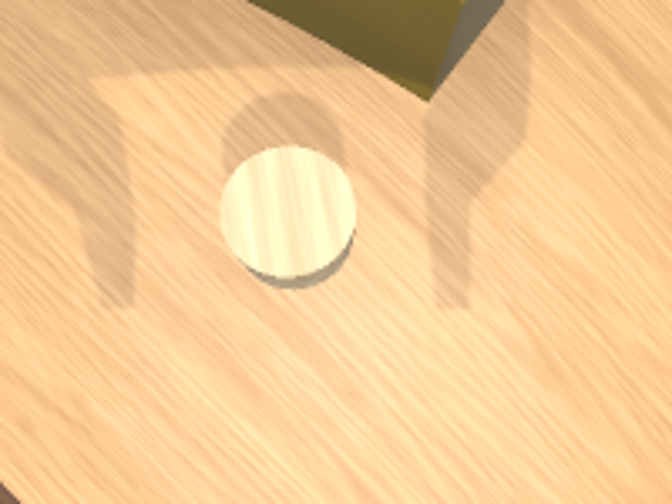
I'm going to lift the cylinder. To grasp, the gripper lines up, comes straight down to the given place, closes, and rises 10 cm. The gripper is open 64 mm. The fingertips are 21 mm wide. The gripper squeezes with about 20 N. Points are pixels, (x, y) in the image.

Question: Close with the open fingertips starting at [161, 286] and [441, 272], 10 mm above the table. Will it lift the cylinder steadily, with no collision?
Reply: Yes.
